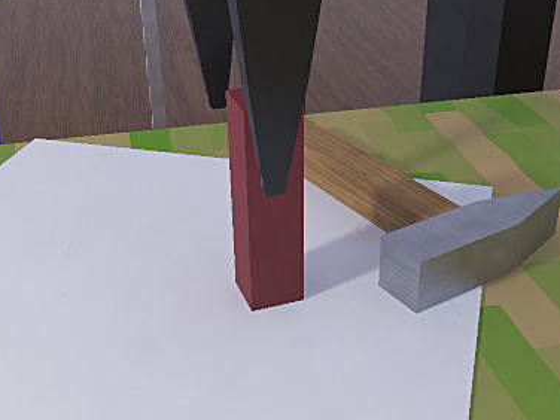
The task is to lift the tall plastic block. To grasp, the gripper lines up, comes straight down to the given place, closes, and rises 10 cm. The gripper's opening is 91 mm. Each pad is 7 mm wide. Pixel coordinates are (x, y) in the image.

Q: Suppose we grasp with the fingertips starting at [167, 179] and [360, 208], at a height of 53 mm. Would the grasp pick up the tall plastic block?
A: Yes.
